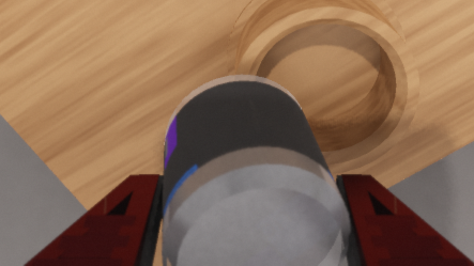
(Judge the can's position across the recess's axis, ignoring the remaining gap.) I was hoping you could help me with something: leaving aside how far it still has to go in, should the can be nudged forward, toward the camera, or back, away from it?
forward

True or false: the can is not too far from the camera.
False

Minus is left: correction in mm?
18 mm

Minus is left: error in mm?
-18 mm

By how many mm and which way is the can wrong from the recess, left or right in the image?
18 mm left

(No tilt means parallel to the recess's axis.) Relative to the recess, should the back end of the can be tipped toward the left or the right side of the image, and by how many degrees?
Toward the left side, 8 degrees

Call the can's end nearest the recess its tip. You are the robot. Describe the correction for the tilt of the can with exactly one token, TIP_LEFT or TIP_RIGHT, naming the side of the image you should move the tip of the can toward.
TIP_RIGHT

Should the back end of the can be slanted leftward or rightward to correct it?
It should be slanted leftward.

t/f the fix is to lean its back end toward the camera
true

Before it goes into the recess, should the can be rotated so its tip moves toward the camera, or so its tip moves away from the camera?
It should be rotated so its tip moves away from the camera.
